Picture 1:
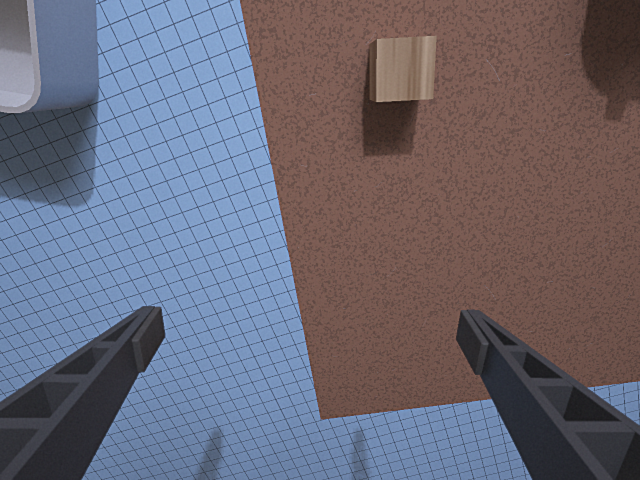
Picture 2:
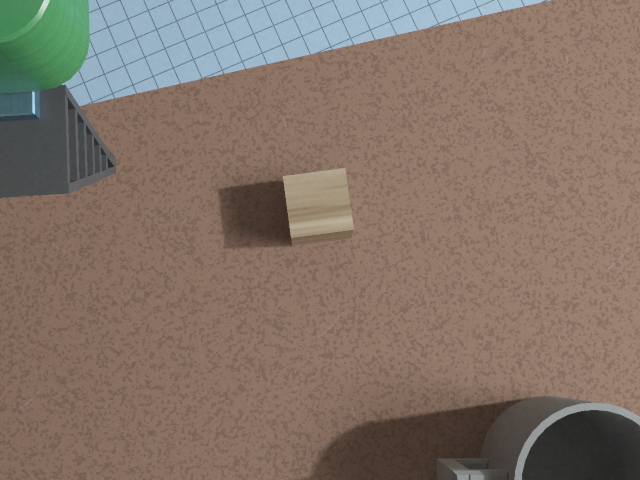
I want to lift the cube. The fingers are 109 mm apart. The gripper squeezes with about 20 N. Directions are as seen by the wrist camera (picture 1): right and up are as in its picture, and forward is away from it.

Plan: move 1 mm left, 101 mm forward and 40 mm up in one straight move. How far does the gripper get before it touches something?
All the way
